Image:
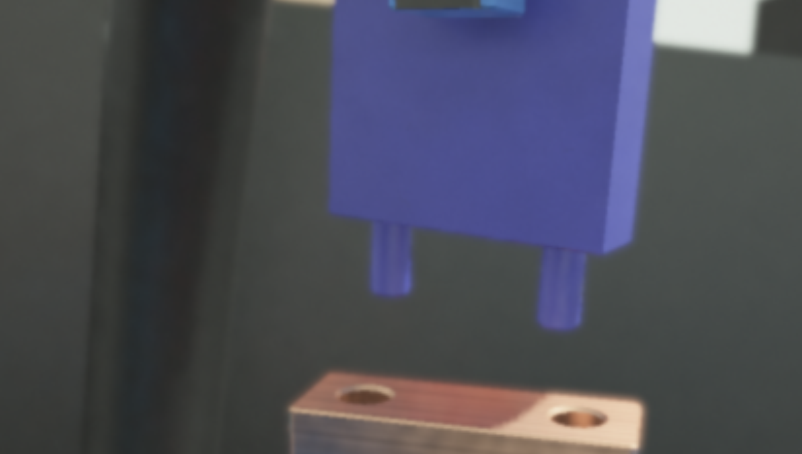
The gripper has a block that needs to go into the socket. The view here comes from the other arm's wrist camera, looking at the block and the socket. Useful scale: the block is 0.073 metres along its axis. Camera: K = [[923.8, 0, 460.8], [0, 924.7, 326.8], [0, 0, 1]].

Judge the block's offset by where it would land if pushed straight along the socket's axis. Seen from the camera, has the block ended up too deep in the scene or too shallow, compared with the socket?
Too deep
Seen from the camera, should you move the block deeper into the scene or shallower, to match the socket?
Shallower
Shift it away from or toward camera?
Toward
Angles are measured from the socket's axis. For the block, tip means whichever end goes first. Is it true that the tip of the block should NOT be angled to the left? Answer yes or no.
yes
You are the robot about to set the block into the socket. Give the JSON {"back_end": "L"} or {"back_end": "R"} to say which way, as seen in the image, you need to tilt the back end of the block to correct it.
{"back_end": "L"}
